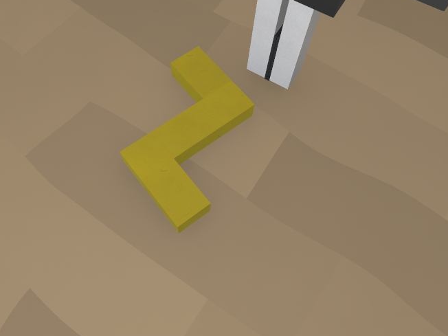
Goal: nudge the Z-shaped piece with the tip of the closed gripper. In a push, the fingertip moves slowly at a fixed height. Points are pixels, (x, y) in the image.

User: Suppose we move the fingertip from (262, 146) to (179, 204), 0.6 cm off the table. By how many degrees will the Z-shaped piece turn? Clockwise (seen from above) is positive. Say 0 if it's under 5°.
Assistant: 15
